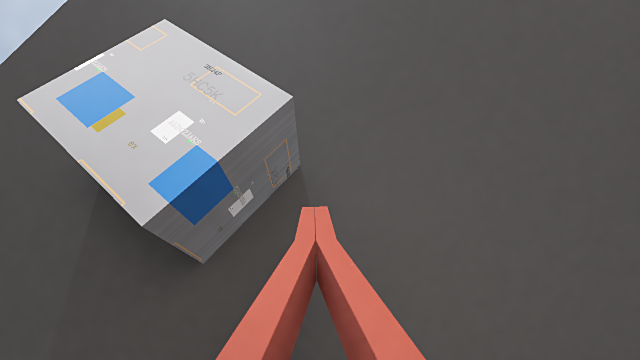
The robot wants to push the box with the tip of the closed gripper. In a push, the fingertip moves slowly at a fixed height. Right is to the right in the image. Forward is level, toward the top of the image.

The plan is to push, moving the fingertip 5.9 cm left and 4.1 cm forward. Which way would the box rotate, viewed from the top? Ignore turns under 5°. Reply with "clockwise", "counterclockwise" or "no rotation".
no rotation

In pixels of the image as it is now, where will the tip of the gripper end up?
(208, 154)
